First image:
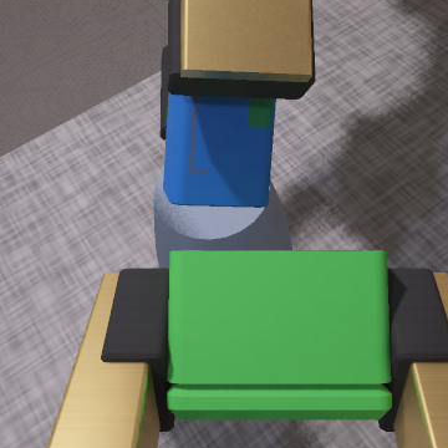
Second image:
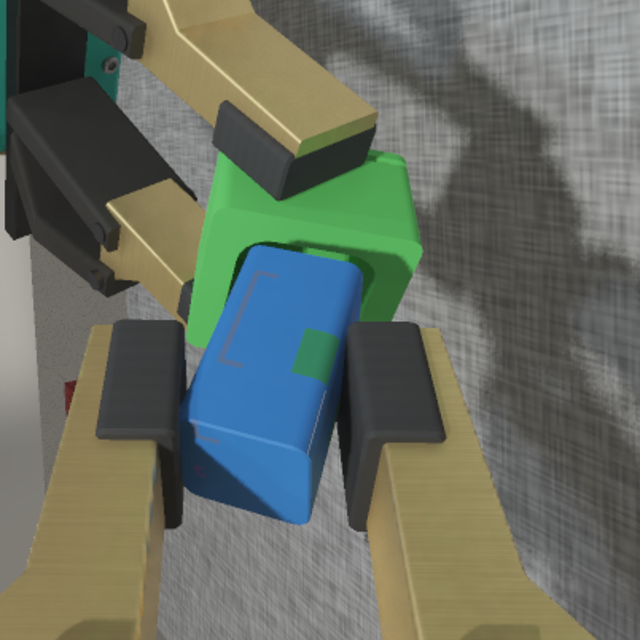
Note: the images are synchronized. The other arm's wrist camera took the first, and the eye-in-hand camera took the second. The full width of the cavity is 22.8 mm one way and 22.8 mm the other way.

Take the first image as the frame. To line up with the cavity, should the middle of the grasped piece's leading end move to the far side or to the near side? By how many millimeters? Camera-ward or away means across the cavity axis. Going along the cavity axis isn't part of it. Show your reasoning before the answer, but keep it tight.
The first image: tip at (213, 197), cavity at (274, 250)
The second image: tip at (304, 293), cavity at (297, 297)
Let g be the gap along the axis, d the offset away from the first image's camera, and s the offset to the right in the first image
s ≈ -10.8 mm
In the first image it looks 9.2 mm out along the axis: 1.0 g + 0.01 d = 9.2
In the second image it looks 1.1 mm across the axis (right is positive): 0.97 d - 0.22 s = 1.1
Solving: g = 9.2 mm, d = -1.3 mm
Answer: 1.3 mm to the far side
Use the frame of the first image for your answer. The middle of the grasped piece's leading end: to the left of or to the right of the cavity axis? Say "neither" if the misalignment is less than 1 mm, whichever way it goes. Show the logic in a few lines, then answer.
Tip at (213, 197), cavity at (274, 250)
Gap along the axis ≈ 9.2 mm
Pushed straight in, it lands at (212, 250)
Its miss has a component of 61.4 px left
Scale that way ≈ 5.72 px/mm
Offset = 61.4 / 5.72 = 10.7 mm
Answer: left
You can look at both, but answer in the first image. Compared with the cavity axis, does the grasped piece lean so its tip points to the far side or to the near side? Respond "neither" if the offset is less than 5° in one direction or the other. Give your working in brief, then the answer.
Tip at (213, 197)
10 mm back along its center line: (217, 141)
If it were straight, that would be at (213, 141)
The difference has a component of 2.5 px to the near side
At about 0.99 px/mm, that's 2.5 / 0.99 = 2.5 mm
Its rear end leans asin(2.5 / 10) = 14° that way, so its tip points to the far side
Answer: far side
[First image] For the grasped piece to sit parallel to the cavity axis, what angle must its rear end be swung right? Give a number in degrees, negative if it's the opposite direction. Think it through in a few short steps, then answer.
Tip at (213, 197)
10 mm back along its center line: (217, 141)
If it were straight, that would be at (213, 141)
The difference has a component of 3.9 px right
At about 5.66 px/mm, that's 3.9 / 5.66 = 0.7 mm
Its rear end leans asin(0.7 / 10) = 4° that way, so its tip points left
Answer: -4
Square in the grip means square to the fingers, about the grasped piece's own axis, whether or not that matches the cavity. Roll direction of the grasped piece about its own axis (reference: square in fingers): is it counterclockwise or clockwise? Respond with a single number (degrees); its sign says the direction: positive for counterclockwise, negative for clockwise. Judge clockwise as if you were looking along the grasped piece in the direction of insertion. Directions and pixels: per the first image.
3
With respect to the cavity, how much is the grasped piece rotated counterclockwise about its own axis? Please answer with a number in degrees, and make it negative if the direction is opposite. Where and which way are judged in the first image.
13
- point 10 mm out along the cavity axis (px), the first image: (274, 193)
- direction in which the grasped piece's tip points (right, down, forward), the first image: [-0.07, 0.99, 0.09]
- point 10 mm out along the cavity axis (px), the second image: (297, 345)
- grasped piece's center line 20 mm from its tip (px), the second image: (266, 403)
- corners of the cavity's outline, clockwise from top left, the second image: (242, 236), (384, 261), (345, 352), (218, 330)
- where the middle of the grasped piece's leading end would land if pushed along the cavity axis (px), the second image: (304, 250)
